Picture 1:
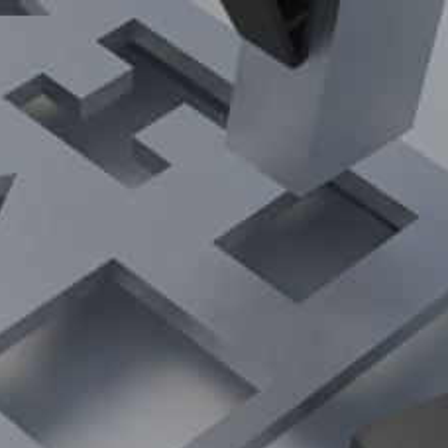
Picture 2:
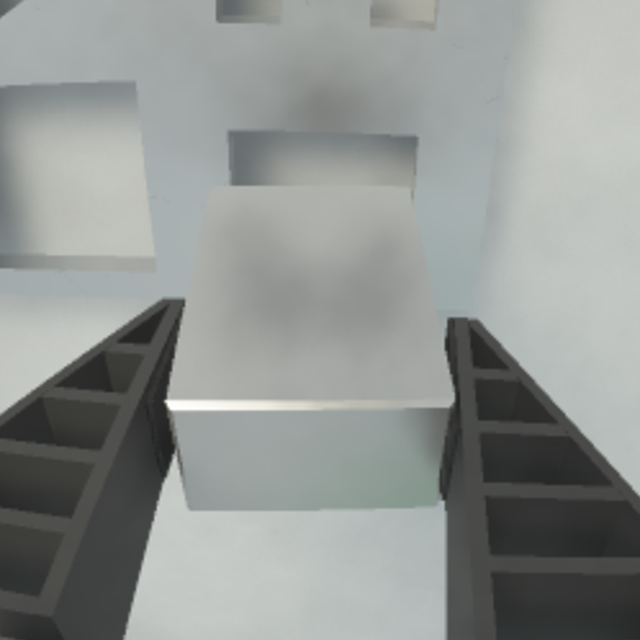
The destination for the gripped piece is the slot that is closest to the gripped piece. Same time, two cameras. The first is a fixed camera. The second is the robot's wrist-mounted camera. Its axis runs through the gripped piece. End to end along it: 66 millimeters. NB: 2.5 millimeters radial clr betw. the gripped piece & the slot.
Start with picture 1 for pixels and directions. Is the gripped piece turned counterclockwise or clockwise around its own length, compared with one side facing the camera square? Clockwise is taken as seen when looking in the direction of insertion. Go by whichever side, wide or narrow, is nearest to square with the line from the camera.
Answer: clockwise
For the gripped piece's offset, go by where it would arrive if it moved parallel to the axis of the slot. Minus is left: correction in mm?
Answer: 3.1 mm
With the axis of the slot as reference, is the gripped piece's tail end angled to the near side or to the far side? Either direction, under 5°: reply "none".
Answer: none
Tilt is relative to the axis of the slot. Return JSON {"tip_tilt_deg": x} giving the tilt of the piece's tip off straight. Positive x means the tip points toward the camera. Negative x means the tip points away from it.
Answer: {"tip_tilt_deg": 3}
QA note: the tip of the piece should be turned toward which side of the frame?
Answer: Right
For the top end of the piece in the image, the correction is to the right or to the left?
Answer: left
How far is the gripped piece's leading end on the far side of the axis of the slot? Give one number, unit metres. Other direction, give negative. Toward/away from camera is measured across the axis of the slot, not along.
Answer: +0.0009
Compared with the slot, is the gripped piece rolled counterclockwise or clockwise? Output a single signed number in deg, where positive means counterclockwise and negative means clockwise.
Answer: 0
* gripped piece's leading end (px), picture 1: [318, 140]
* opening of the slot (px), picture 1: [316, 229]
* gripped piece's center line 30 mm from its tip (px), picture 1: [340, 36]
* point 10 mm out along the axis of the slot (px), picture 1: [321, 200]
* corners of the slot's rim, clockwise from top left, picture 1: [211, 242], [334, 158], [420, 217], [298, 305]
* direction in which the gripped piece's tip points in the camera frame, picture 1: [-0.08, 0.62, 0.78]
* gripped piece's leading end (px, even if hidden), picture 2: [309, 234]
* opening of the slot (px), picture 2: [321, 186]
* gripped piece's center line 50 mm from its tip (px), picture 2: [310, 392]
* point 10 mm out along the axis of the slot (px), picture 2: [319, 205]
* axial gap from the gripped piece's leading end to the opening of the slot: 0.0282 m
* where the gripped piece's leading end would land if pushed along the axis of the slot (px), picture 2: [317, 175]
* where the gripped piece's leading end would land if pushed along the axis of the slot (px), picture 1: [304, 225]
